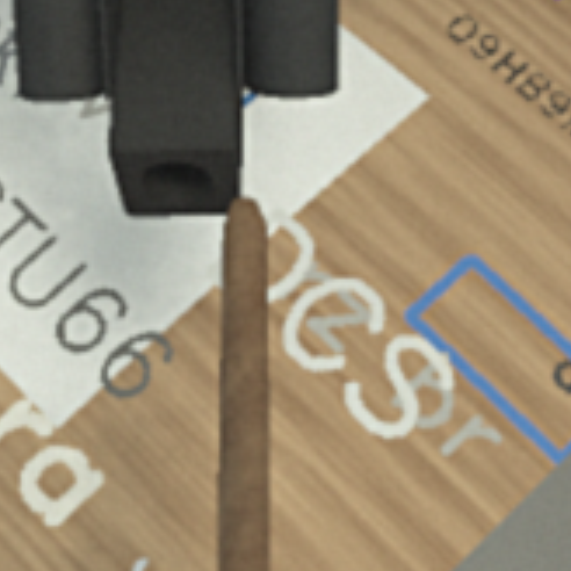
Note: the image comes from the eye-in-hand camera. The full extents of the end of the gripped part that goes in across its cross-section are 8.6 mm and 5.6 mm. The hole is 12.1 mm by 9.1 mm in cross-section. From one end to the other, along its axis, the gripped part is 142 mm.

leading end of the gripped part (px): (244, 209)
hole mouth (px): (177, 185)
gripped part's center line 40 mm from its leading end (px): (243, 497)
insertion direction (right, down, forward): [0.03, -0.98, 0.17]
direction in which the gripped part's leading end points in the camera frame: [0.02, -0.94, 0.33]
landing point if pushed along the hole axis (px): (245, 184)
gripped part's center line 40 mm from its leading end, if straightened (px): (237, 515)
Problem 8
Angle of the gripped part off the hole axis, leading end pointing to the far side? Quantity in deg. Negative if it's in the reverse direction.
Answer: 9.2
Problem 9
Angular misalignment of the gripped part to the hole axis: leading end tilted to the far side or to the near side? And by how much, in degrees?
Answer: far side, 9.2 degrees
